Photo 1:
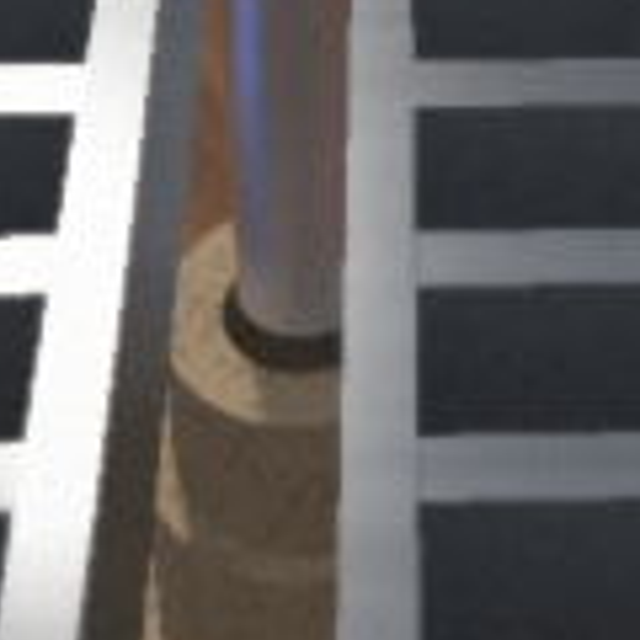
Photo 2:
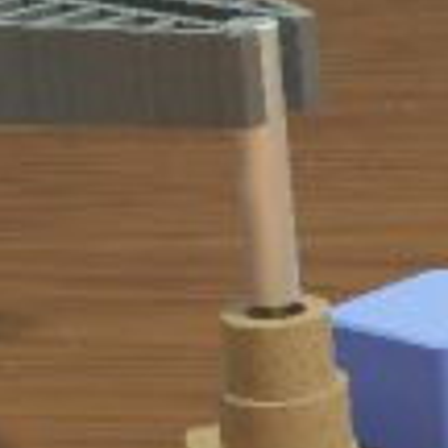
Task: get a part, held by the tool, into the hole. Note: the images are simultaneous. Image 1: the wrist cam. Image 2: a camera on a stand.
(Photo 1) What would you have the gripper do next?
It's lined up and straight, so push it straight in.
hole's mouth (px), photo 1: [303, 308]
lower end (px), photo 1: [303, 283]
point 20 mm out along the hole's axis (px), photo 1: [294, 89]
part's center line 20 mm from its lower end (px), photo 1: [294, 61]
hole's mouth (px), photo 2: [275, 310]
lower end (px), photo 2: [274, 298]
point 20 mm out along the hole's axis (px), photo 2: [265, 197]
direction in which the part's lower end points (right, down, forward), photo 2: [0.07, 0.94, 0.33]
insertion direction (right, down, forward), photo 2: [0.07, 0.94, 0.33]
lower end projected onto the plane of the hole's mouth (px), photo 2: [275, 310]
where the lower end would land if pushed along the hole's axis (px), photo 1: [304, 305]
